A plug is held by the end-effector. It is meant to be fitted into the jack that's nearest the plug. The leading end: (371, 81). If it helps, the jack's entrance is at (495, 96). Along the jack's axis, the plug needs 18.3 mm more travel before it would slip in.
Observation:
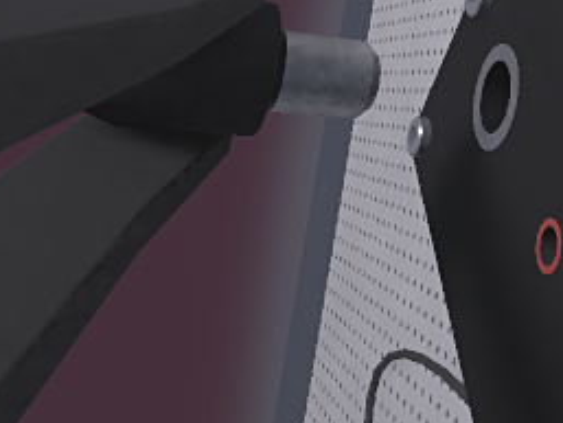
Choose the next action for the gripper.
It's lined up and straight, so guide it straight in.

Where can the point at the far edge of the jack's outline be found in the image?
(481, 94)

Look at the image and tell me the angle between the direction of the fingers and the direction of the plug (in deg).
60.9

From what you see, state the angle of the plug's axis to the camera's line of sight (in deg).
72.9

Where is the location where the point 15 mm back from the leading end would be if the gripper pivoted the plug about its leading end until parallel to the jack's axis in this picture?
(253, 66)

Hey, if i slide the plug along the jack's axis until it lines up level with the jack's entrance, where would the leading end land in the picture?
(494, 97)

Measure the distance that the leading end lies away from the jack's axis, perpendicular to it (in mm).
0.2
